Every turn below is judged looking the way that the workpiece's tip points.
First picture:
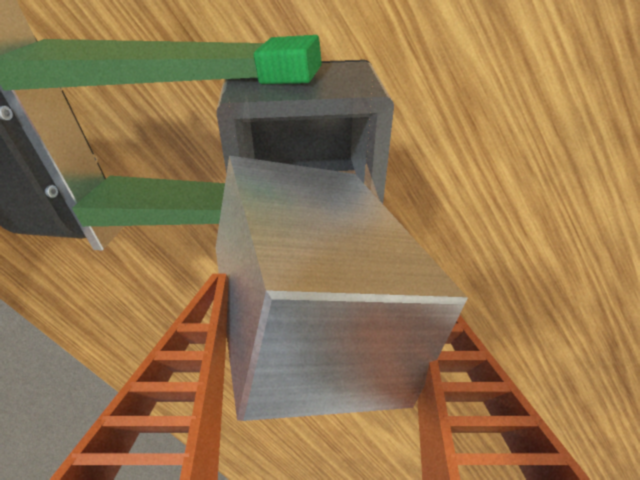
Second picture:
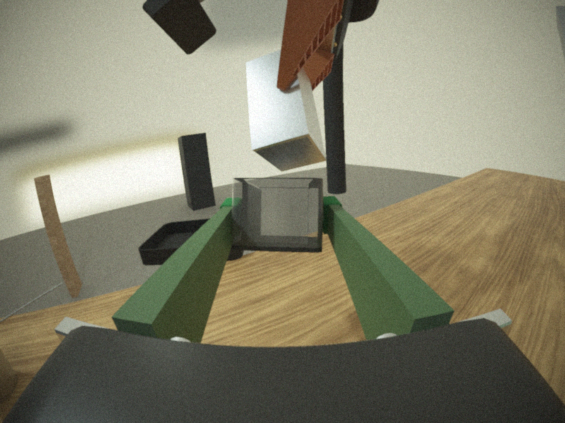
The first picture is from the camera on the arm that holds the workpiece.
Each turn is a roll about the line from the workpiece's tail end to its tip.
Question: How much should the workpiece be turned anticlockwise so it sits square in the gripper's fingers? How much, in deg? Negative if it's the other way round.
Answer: 14

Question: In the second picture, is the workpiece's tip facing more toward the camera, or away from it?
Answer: toward
